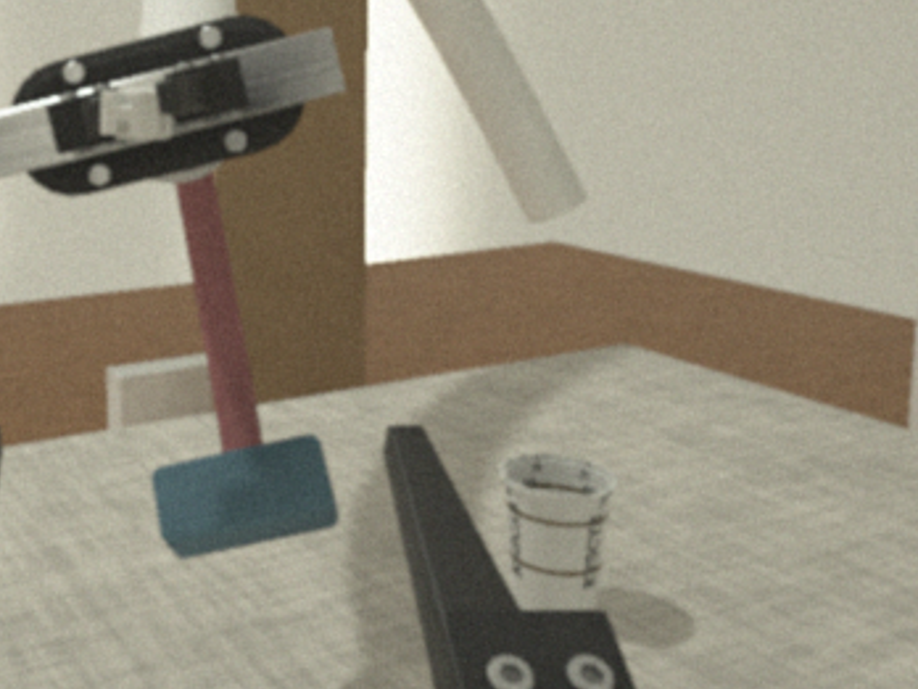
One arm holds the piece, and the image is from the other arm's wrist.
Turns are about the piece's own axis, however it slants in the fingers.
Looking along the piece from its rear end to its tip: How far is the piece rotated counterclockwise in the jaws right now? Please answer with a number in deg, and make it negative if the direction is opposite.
14
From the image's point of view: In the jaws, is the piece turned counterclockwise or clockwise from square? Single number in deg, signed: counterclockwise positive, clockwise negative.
-14
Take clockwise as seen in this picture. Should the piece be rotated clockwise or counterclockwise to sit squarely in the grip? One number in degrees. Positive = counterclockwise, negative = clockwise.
14
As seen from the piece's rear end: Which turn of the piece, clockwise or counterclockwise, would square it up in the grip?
clockwise
